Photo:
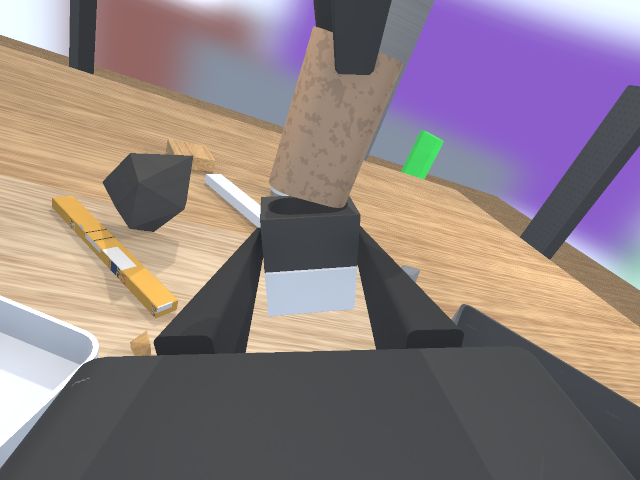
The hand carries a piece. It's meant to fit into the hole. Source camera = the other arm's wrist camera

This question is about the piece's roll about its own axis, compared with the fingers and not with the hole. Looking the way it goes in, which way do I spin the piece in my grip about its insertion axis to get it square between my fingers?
Counterclockwise
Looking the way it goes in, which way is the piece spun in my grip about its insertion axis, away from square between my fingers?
Clockwise
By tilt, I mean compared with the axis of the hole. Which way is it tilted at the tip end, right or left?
left
